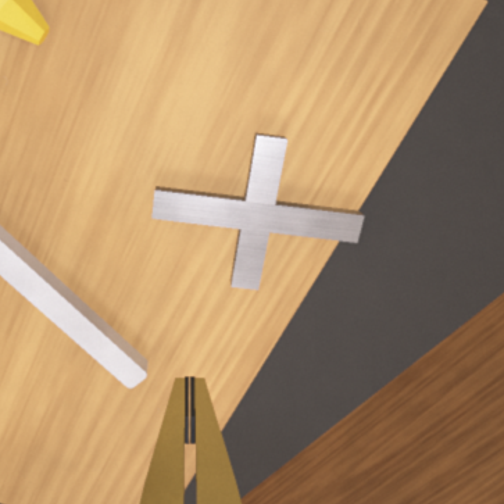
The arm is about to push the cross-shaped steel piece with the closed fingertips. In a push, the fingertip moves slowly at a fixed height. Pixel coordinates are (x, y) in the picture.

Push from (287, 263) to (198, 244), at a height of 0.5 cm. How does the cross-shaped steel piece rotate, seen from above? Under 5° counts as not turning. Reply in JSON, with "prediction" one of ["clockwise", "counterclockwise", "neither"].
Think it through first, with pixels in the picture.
In the picture, it goes mostly left.
The center of mass is at (256, 214).
The push's line passes below the center of mass.
Pushing left, below the center of mass, turns it clockwise.
Answer: {"prediction": "clockwise"}
